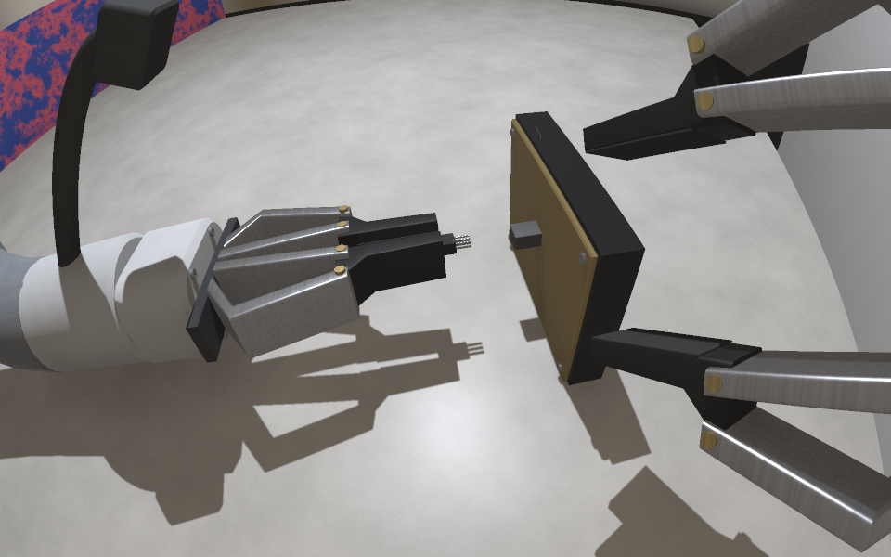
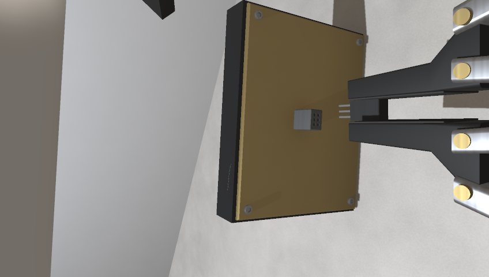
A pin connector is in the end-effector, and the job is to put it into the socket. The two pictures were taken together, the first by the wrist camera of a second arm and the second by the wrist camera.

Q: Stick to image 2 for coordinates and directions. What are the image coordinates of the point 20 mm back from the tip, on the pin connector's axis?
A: (379, 109)
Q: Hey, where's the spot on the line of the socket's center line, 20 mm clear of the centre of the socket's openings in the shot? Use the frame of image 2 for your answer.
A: (345, 119)
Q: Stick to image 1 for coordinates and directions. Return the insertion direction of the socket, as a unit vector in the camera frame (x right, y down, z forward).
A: [0.99, -0.16, 0.06]
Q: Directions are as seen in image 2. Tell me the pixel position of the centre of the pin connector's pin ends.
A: (341, 111)
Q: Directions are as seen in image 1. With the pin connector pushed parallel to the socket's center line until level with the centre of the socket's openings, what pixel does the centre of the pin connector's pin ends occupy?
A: (514, 233)
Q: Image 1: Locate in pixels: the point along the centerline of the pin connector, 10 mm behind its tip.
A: (449, 244)
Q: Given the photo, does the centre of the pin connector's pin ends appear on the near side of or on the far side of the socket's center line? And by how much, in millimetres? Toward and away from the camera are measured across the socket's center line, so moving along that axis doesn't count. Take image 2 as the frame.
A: near side, 5 mm
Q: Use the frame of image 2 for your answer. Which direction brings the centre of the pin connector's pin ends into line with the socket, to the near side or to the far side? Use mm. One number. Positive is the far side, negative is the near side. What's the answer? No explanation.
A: 5
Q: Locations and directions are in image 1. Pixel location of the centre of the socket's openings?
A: (512, 237)
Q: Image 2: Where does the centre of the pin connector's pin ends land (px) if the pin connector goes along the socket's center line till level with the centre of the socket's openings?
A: (309, 112)
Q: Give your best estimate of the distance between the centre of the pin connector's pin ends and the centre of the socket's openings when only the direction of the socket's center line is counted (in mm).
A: 22 mm
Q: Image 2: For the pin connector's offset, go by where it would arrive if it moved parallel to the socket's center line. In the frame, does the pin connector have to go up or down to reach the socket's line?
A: It has to go down in the frame.
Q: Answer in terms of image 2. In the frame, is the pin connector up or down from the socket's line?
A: It's up from the line in the frame.
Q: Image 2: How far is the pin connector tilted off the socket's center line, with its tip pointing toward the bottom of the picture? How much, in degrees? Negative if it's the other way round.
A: 0
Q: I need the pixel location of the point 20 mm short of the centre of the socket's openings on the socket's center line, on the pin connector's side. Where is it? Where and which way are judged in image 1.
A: (472, 243)
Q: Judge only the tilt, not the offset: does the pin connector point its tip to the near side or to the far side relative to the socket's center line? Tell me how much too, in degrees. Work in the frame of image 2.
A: 0°
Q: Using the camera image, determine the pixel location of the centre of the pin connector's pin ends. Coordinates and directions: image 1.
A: (470, 240)
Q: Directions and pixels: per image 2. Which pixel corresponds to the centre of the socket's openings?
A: (316, 119)
